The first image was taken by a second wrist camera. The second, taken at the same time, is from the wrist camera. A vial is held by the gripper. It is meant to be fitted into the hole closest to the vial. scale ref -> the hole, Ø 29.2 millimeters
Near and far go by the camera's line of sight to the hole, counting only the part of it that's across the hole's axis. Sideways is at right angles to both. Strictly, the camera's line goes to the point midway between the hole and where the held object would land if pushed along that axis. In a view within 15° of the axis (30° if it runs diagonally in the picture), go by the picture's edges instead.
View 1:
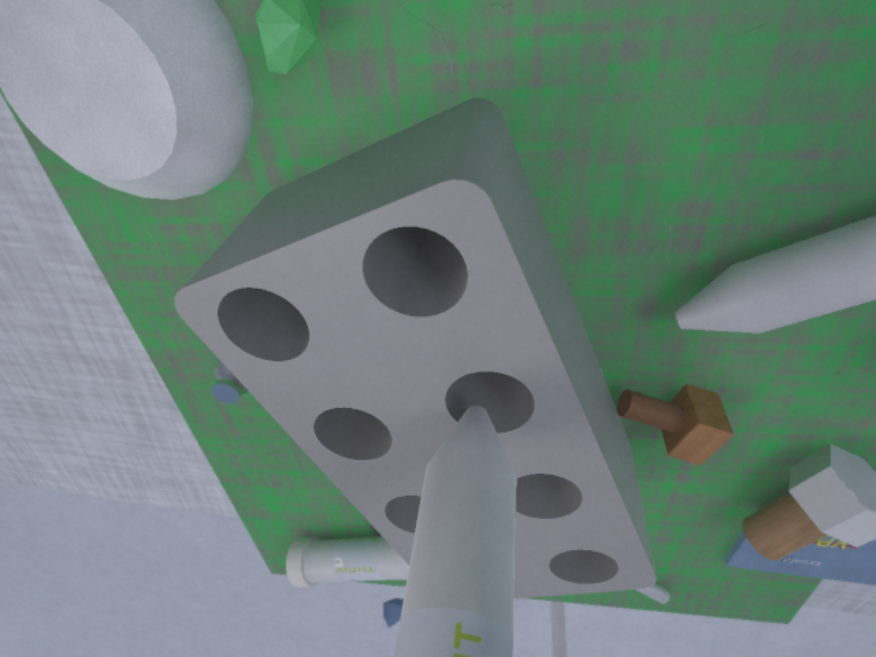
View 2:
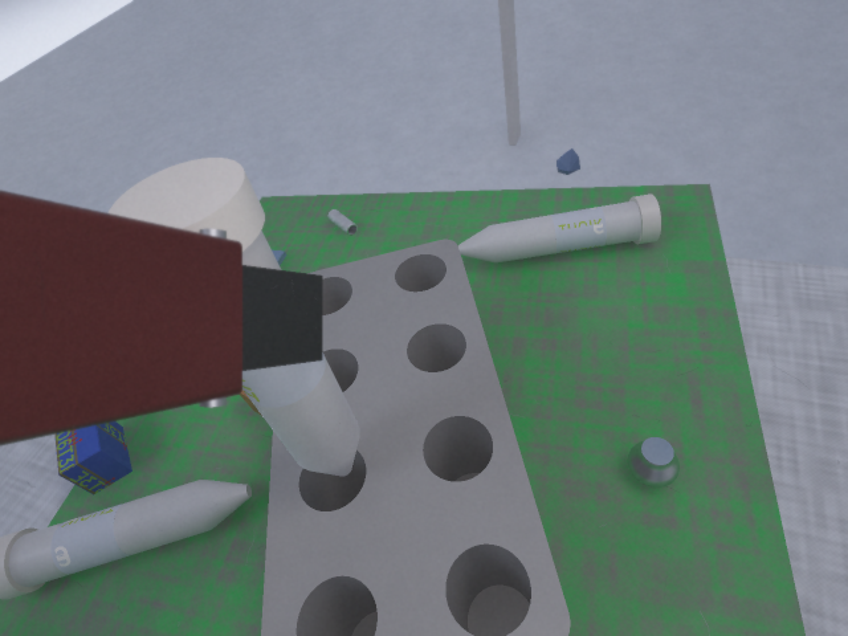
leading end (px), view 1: (476, 412)
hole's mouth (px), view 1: (489, 404)
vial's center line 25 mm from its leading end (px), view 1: (470, 478)
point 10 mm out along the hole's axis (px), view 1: (487, 427)
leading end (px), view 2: (344, 468)
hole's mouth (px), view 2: (332, 476)
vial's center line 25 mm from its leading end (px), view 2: (325, 438)
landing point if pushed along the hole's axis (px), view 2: (344, 469)
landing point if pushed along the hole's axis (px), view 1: (476, 411)
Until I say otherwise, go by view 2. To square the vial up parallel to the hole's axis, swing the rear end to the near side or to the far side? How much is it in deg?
1.9 degrees to the near side
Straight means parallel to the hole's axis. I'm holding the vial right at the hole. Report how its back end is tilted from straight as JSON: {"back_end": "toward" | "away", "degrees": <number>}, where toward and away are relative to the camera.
{"back_end": "away", "degrees": 1.9}
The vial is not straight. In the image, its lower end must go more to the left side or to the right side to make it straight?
right
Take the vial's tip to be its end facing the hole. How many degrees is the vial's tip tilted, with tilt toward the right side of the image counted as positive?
-2.7°
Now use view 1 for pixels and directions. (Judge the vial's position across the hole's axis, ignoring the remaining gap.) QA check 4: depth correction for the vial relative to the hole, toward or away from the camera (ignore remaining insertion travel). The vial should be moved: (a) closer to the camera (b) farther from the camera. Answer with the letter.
a
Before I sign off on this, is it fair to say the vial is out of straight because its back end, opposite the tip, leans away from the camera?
Yes
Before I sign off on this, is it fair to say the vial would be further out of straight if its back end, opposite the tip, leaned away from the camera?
Yes
